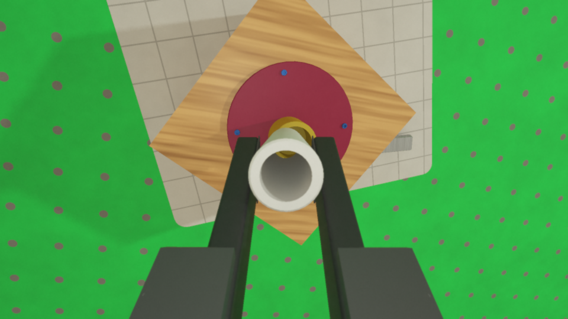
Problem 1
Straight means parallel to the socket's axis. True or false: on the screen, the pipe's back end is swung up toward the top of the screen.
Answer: True

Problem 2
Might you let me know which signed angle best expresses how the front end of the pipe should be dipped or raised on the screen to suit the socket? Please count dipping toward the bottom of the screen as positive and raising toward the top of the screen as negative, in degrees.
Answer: -8°

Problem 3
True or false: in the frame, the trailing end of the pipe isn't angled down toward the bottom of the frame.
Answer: True

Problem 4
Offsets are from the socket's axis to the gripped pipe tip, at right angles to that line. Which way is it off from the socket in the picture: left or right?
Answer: Left

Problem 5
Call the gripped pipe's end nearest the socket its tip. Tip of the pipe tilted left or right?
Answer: Right

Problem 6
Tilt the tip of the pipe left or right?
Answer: Left
